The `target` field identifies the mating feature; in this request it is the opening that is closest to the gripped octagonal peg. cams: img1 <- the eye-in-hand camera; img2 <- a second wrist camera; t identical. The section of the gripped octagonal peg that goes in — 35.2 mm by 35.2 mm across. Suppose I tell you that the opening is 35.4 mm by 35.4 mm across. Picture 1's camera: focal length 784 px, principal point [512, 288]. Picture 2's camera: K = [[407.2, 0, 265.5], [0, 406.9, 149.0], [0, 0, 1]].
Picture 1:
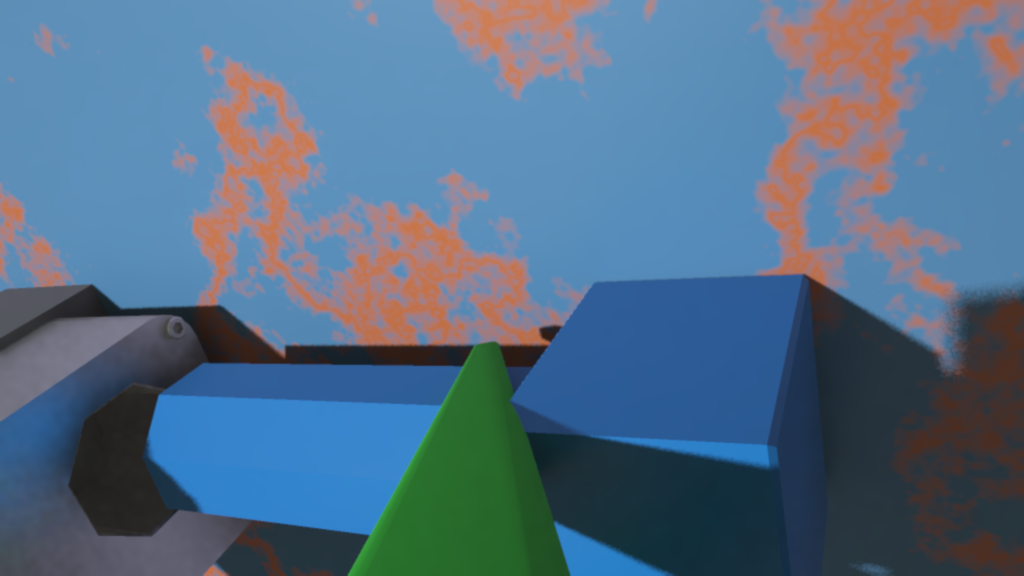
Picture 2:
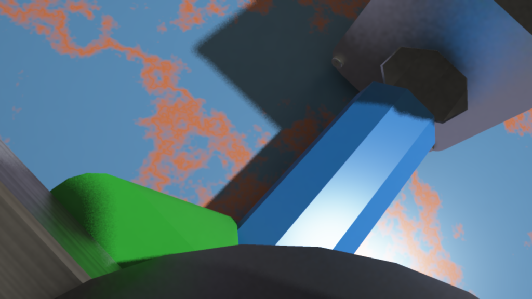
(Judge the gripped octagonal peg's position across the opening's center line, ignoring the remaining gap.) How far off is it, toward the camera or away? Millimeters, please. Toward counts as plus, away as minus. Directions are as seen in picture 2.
-9 mm
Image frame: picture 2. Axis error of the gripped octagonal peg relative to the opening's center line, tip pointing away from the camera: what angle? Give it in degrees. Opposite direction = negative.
0
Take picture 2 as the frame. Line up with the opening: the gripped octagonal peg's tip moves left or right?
right
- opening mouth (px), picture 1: [142, 460]
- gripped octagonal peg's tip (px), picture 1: [208, 438]
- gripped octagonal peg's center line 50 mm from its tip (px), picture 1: [370, 450]
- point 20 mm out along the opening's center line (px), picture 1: [200, 465]
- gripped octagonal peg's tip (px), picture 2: [393, 118]
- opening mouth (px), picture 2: [422, 86]
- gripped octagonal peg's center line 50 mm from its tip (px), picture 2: [324, 202]
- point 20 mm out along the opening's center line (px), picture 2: [397, 116]
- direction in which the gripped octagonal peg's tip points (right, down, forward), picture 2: [0.64, -0.65, 0.41]
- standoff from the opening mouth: 15 mm
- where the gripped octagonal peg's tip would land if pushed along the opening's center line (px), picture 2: [411, 96]
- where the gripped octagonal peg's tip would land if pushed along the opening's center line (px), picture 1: [166, 435]
